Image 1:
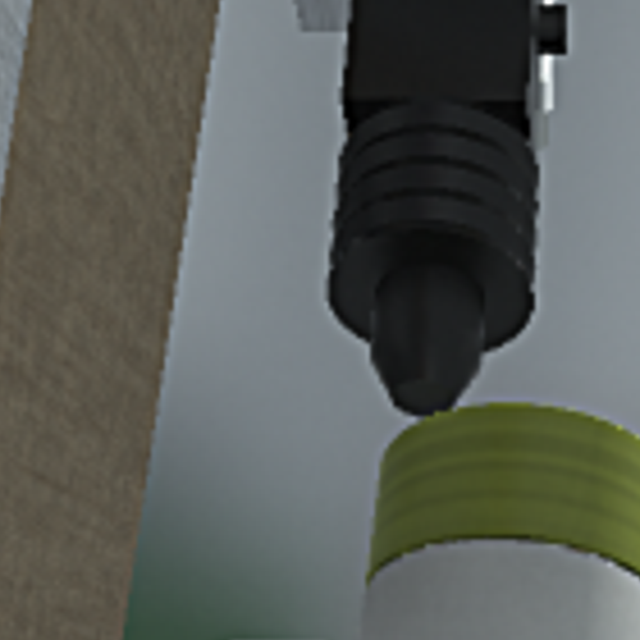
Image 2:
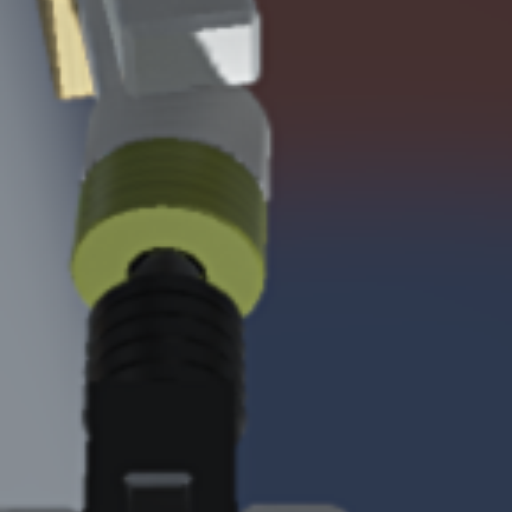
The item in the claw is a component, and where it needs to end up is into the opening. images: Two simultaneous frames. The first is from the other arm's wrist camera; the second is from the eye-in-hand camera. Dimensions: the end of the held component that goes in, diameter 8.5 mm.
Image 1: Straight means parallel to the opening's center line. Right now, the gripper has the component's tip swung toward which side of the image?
Right
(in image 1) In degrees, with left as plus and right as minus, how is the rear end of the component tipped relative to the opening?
+2°
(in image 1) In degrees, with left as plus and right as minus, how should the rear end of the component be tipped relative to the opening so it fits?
-2°
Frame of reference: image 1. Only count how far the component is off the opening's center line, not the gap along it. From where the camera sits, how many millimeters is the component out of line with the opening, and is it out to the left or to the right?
8.5 mm, to the left
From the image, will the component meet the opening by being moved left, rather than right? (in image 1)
No
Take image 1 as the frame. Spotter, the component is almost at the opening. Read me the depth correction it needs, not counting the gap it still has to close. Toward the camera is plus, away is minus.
+1.6 mm
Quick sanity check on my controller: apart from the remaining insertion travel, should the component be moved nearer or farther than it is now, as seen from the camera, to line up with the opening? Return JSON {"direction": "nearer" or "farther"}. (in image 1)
{"direction": "nearer"}
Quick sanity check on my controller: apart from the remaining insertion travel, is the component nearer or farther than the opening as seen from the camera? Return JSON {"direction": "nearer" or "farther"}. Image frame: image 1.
{"direction": "farther"}
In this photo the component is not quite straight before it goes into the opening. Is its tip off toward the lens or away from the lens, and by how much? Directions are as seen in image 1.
Toward the lens, 3°
